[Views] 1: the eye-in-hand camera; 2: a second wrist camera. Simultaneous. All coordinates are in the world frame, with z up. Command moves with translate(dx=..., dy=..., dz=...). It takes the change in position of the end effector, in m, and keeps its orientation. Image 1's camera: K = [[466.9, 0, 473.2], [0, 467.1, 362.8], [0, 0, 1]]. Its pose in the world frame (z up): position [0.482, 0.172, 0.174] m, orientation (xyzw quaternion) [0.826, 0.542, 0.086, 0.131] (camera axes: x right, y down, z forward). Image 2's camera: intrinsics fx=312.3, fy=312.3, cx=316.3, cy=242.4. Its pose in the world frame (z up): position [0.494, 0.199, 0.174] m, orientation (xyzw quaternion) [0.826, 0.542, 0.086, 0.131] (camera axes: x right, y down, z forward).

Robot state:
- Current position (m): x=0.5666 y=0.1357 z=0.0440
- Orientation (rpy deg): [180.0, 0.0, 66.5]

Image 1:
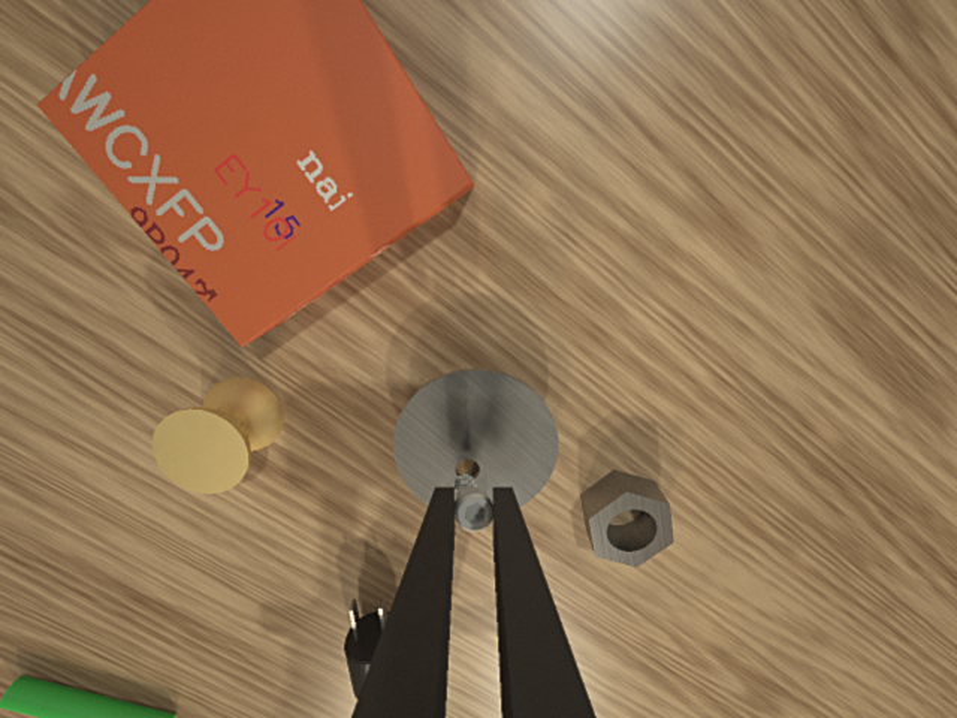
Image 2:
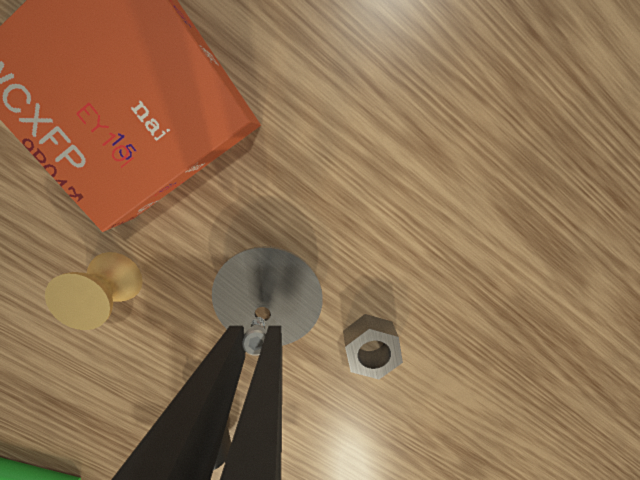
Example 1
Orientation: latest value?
[180.0, 0.0, 66.5]
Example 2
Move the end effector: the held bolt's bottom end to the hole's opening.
translate(dx=-0.0010, dy=0.0017, dz=-0.0073)
